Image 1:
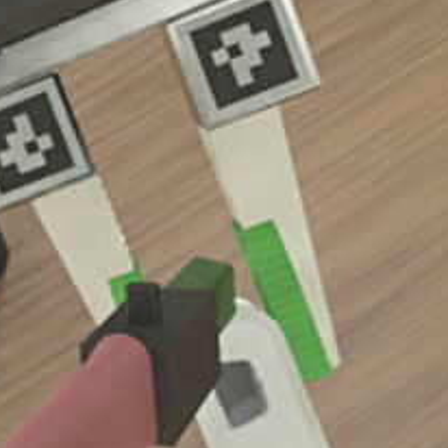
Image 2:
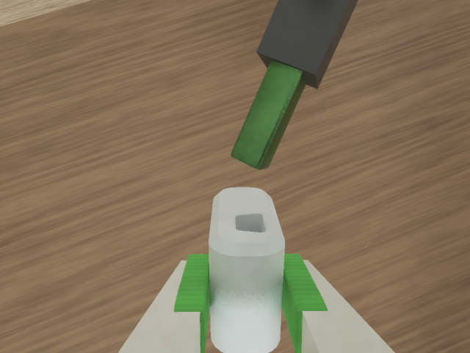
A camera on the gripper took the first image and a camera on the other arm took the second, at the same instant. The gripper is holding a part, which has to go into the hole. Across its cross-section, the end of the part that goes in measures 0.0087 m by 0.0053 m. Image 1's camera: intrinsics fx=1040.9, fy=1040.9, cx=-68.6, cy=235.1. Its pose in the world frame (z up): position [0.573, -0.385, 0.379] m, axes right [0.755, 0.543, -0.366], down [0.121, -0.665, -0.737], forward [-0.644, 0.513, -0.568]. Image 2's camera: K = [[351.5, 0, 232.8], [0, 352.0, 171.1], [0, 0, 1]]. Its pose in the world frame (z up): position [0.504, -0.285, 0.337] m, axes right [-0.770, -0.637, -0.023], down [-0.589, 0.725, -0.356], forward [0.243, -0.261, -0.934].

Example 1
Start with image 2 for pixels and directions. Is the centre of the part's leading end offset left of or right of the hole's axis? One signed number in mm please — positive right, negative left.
-0.3
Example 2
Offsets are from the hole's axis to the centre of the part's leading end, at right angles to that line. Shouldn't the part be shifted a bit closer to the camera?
No
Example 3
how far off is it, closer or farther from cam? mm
closer, 16.4 mm
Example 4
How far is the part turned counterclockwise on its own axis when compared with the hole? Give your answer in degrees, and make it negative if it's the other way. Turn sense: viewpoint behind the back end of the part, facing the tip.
-18.8
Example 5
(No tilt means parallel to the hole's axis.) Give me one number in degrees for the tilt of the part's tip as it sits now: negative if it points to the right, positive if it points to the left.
+22.8°
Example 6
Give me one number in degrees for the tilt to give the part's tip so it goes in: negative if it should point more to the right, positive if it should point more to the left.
-22.8°
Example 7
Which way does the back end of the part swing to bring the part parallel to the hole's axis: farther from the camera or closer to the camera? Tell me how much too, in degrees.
10.0 deg closer
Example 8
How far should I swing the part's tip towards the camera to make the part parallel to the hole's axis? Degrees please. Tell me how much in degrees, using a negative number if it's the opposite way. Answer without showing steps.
-10.0
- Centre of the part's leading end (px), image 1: x=215, y=288
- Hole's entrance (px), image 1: x=239, y=391
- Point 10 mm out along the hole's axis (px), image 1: x=246, y=403
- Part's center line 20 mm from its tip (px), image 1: x=167, y=346
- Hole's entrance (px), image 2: x=249, y=221
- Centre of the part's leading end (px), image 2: x=249, y=162
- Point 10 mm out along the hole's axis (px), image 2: x=250, y=177
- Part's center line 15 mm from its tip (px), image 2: x=288, y=72
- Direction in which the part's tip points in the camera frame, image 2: [-0.40, 0.91, 0.14]
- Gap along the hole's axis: 18.1 mm
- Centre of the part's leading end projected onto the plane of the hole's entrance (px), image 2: x=247, y=262
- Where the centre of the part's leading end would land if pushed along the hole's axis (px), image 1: x=205, y=281
